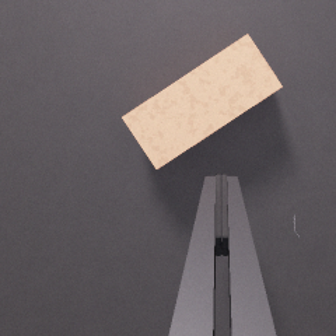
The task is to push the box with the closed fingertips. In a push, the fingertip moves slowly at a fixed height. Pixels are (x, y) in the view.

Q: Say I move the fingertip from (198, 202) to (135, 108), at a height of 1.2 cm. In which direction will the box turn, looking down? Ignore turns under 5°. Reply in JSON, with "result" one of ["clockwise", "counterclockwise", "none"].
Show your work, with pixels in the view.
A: In the view, it goes mostly up.
The center of mass is at (203, 100).
The push's line passes left of the center of mass.
Pushing up, left of the center of mass, turns it clockwise.
Answer: {"result": "clockwise"}
